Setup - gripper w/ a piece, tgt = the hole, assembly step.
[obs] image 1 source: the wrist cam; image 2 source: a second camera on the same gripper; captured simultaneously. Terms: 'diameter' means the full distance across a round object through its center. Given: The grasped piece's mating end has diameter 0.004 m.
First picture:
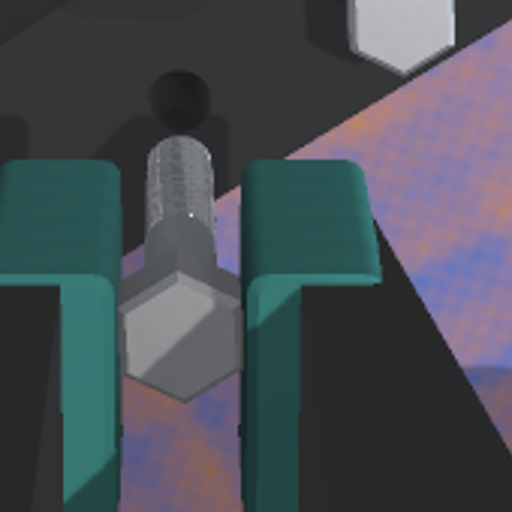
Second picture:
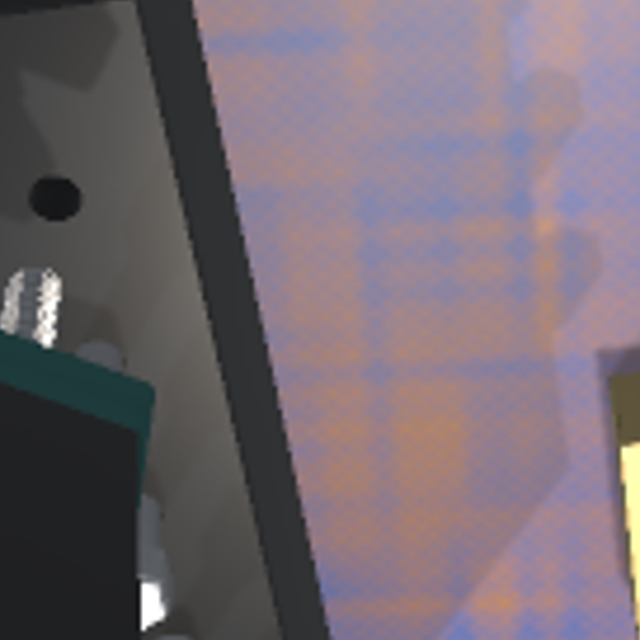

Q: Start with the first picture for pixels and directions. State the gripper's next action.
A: It's lined up and straight, so guide it straight in.
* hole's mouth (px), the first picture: (179,101)
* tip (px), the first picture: (180,165)
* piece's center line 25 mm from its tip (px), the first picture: (180,341)
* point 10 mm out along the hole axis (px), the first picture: (179,158)
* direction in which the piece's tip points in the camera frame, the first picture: [0.00, -0.22, 0.97]
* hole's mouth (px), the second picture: (55,198)
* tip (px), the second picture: (35,288)
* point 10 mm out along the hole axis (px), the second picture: (37,279)
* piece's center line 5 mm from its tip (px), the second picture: (26,333)
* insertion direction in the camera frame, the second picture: [0.01, -0.42, 0.91]
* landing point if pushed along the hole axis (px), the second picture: (54,198)
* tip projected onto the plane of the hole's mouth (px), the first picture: (179,101)
